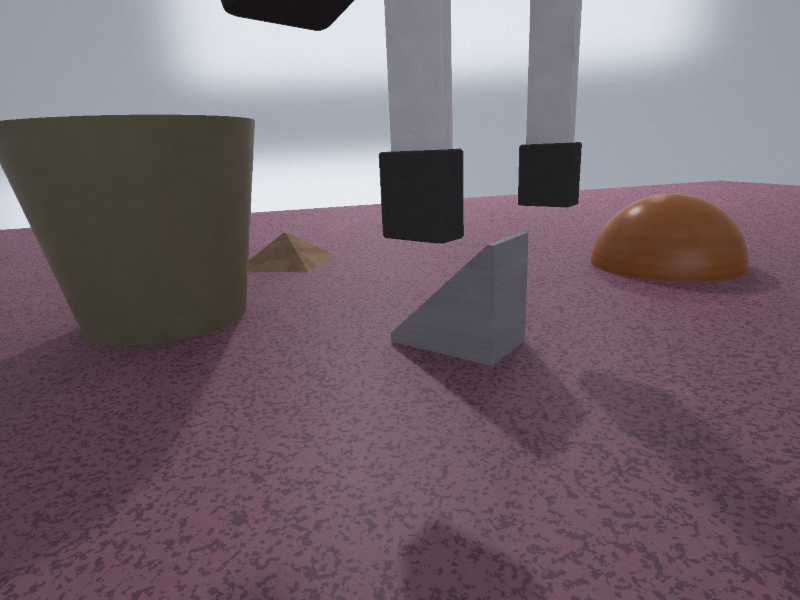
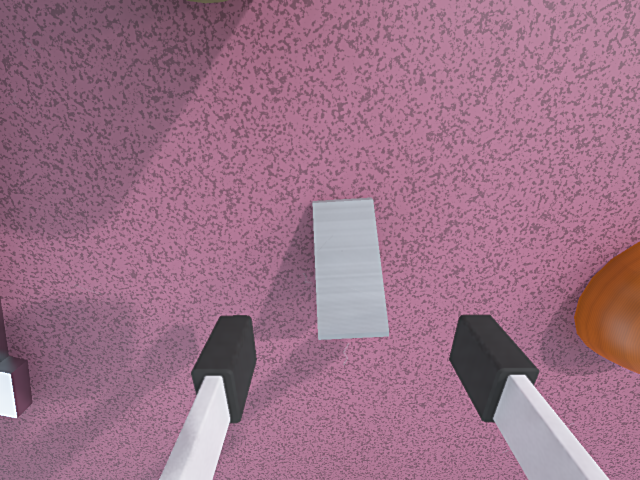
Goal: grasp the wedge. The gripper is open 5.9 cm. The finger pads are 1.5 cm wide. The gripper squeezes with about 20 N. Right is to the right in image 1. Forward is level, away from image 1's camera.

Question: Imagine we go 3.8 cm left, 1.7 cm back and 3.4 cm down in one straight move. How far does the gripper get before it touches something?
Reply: About 2.5 cm
